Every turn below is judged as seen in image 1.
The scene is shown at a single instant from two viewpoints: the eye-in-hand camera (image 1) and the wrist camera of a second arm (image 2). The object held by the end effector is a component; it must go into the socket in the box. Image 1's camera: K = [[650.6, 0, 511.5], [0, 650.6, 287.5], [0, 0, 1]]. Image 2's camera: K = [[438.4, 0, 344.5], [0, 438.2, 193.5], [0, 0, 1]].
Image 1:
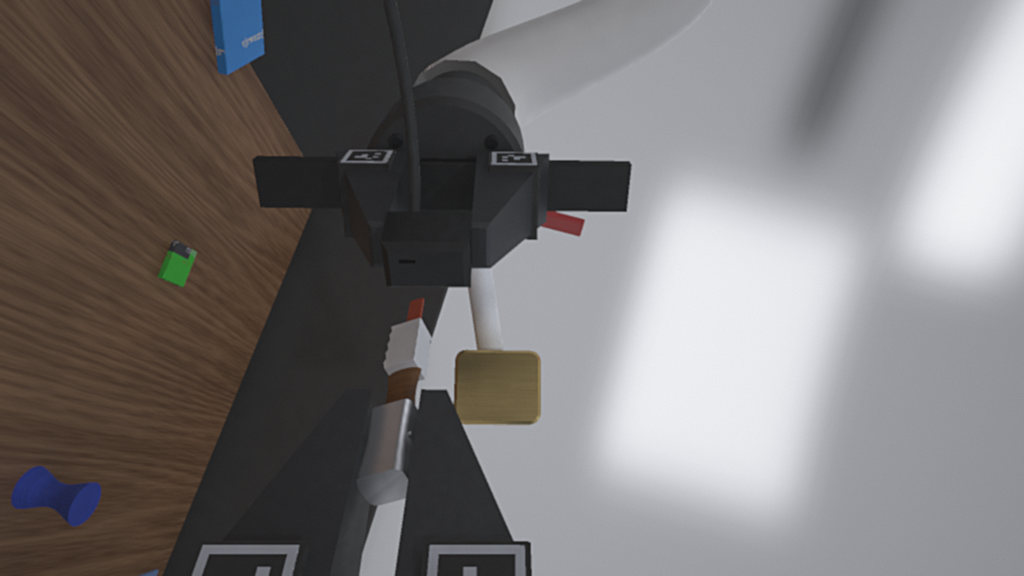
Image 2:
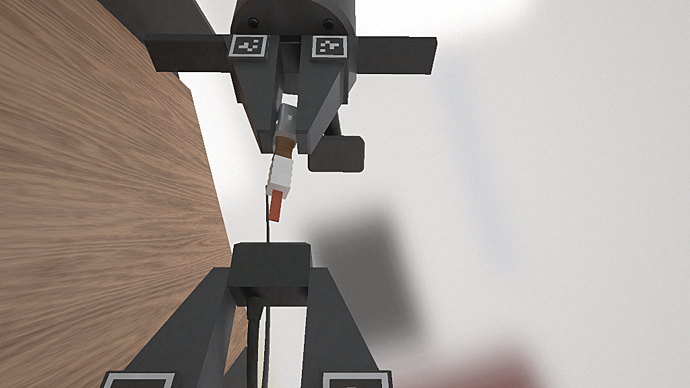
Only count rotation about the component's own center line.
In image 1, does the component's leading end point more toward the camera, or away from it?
away
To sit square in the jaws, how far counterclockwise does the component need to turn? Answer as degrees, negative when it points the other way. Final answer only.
-21
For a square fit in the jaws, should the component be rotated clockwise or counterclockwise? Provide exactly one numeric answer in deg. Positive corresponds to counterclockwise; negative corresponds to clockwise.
-21
